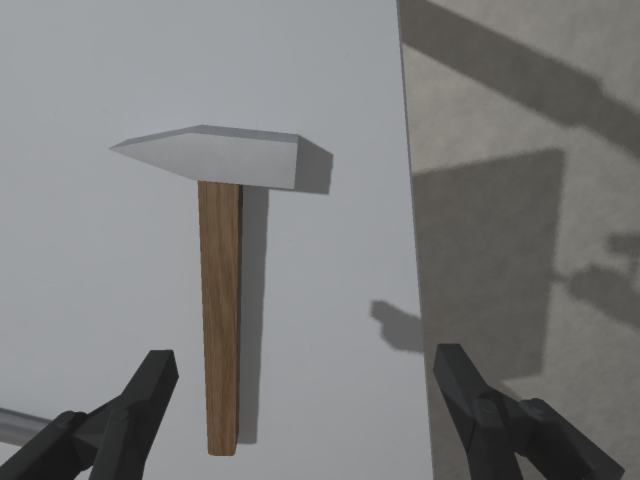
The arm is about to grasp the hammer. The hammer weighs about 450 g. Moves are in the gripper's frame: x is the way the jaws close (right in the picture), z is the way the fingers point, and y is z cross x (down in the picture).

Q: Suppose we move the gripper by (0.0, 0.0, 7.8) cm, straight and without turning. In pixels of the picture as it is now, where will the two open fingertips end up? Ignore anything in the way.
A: (219, 259) and (391, 257)

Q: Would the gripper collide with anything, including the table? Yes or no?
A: No
